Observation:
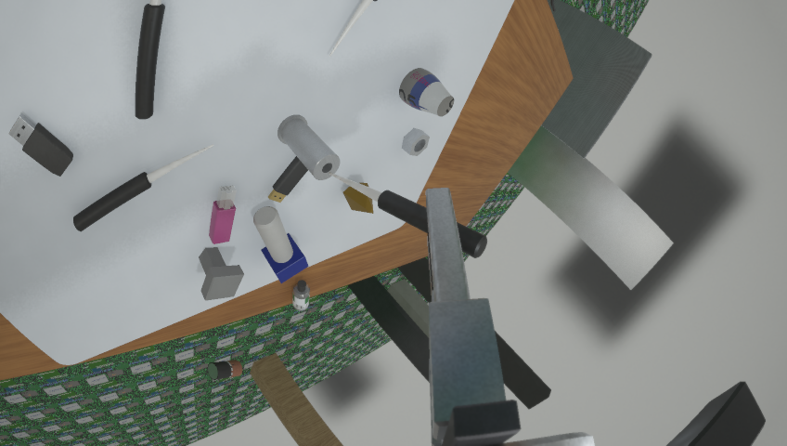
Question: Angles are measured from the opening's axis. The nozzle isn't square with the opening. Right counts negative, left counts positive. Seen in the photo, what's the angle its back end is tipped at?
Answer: -15°
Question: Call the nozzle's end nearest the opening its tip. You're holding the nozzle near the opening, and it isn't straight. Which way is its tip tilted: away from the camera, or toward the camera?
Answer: away
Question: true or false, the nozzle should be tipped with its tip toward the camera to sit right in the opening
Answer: true
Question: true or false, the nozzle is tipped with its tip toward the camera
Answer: false
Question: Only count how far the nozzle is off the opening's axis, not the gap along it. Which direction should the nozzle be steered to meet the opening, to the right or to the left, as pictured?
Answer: It should be steered to the right.
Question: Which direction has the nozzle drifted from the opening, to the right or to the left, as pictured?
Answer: It has drifted to the left.
